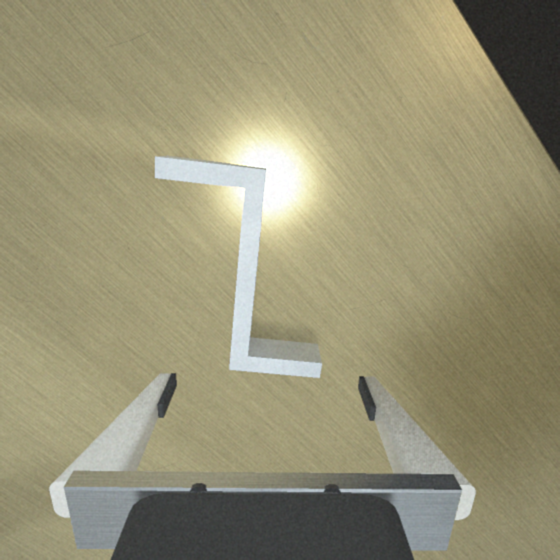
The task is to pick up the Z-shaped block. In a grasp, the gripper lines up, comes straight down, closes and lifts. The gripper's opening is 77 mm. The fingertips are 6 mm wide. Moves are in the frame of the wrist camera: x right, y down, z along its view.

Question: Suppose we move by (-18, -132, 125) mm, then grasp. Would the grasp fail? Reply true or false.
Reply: true

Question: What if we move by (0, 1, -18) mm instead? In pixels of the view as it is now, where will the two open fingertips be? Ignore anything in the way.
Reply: (163, 394) and (367, 397)
